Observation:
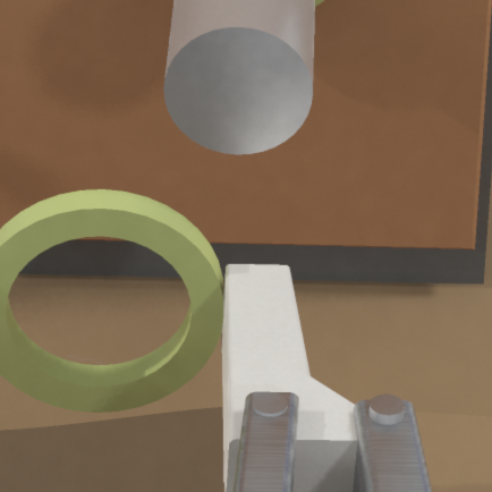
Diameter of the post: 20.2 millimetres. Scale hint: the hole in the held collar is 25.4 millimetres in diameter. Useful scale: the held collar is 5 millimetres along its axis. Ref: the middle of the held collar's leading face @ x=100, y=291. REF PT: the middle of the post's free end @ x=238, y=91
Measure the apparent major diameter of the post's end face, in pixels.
149 px

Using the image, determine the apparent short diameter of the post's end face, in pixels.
126 px

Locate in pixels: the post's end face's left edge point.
x=164, y=83

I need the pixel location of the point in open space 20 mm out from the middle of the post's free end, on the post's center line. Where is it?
x=232, y=169

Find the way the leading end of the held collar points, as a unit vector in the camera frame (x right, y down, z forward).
[-0.12, -0.50, 0.86]

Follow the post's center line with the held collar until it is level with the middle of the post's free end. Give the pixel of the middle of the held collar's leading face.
x=101, y=279

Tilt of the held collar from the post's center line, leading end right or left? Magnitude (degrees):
left, 3 deg

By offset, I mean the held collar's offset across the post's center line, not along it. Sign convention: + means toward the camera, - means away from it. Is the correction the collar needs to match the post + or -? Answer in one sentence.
The correction is +.

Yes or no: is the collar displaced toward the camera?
No

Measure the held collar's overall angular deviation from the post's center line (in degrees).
3 deg
